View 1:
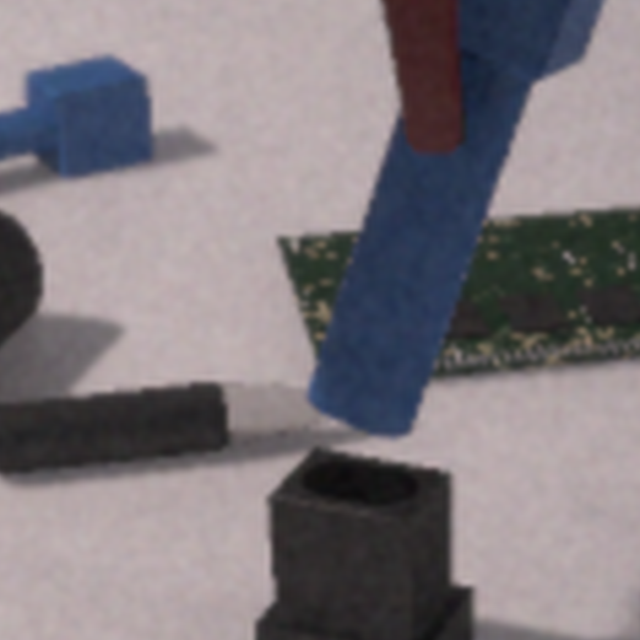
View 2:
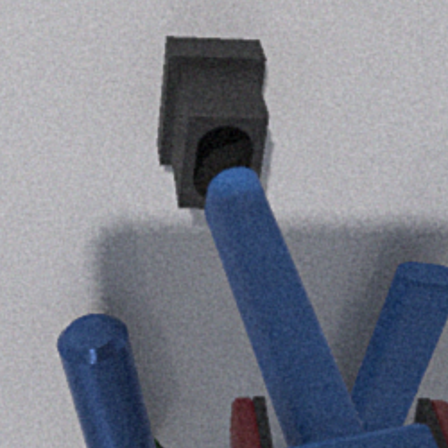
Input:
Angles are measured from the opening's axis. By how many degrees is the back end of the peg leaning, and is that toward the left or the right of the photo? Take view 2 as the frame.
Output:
7°, toward the right.

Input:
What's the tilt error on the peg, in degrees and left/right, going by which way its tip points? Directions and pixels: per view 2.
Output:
7° left

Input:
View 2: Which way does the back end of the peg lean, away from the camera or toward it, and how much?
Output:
Away from the camera, 18 degrees.

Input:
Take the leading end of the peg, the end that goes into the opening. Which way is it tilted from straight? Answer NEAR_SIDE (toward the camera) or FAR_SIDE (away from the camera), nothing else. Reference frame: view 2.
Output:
NEAR_SIDE

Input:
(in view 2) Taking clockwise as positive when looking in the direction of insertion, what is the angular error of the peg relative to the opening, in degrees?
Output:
-3°
